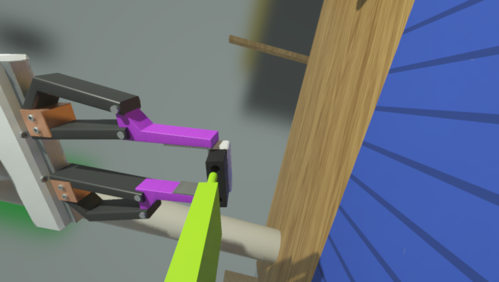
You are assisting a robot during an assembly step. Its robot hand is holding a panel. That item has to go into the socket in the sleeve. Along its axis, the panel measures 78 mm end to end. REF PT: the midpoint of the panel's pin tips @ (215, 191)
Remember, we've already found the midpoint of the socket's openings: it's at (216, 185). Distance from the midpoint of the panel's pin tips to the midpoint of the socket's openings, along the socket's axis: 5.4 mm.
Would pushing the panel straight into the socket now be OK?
Yes. It's lined up and straight, so slide it straight in.
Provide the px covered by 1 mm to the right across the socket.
1.9
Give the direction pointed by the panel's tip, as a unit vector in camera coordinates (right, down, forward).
[0.00, -0.41, 0.91]
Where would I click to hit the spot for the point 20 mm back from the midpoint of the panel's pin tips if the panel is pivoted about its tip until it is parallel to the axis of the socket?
(208, 219)
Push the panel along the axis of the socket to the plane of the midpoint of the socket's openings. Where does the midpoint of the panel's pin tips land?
(216, 185)
